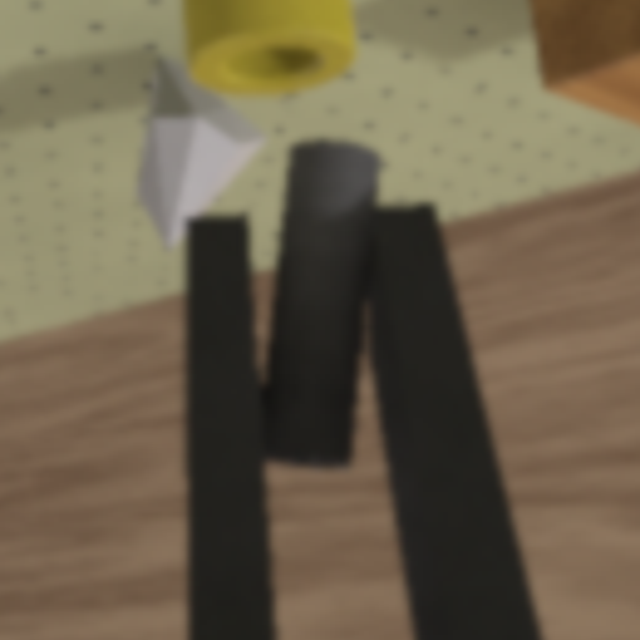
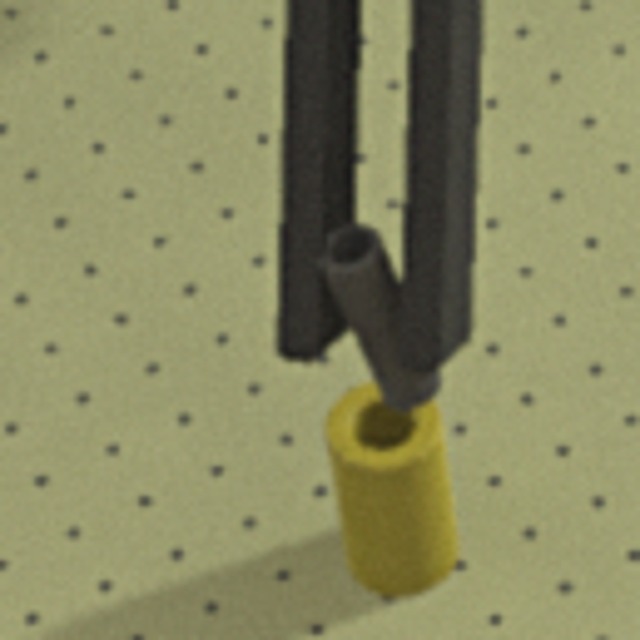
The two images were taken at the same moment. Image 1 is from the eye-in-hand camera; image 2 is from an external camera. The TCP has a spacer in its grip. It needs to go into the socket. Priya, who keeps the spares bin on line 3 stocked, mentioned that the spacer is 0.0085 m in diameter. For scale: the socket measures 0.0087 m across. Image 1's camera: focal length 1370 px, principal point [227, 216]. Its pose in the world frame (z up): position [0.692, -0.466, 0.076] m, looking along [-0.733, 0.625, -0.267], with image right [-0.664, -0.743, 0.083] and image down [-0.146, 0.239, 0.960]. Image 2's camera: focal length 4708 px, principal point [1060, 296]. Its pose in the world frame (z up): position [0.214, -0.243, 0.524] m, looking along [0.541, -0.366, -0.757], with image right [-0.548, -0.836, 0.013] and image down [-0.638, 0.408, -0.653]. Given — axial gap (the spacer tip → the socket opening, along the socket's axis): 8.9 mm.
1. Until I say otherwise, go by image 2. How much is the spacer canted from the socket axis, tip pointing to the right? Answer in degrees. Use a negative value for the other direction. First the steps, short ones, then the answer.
Tip at [412, 386]
20 mm back along its center line: [368, 288]
If it were straight, that would be at [398, 289]
The difference has a component of 29.6 px to the left
At about 7.72 px/mm, that's 29.6 / 7.72 = 3.8 mm
Its rear end leans asin(3.8 / 20) = 11° that way, so its tip points to the right
=> +11
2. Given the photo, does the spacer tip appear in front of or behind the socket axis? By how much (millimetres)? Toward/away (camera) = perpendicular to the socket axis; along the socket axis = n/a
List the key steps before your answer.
Image 2: tip at [412, 386], socket at [382, 422]
Image 1: tip at [335, 154], socket at [272, 67]
Let g be the gap along the axis, d the offset away from image 2's camera, and s the offset to the right in image 2
s ≈ 4.5 mm
In image 2 it looks 4.2 mm out along the axis: 0.64 g + 0.77 d = 4.2
In image 1 it looks 8.5 mm out along the axis: 0.93 g - 0.35 d - 0.1 s = 8.5
Solving: g = 8.9 mm, d = -1.9 mm
=> 1.9 mm in front
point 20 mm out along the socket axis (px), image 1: [293, 276]
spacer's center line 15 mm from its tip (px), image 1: [318, 314]
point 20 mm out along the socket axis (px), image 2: [368, 327]
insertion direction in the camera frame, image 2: [-0.01, 0.65, 0.76]
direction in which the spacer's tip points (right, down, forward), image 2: [0.19, 0.66, 0.73]
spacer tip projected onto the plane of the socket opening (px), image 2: [418, 428]
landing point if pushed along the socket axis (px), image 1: [325, 64]
